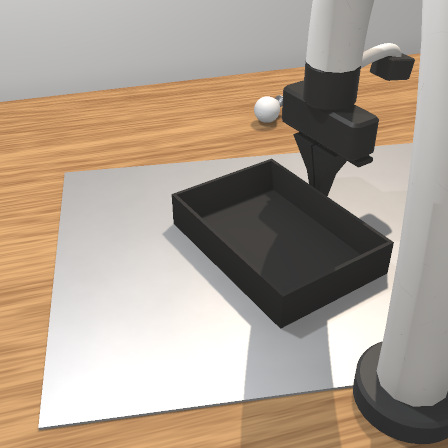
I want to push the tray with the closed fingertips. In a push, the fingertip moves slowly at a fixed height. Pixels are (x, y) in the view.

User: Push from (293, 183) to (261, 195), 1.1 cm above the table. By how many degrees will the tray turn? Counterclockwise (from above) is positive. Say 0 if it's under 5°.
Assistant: 15
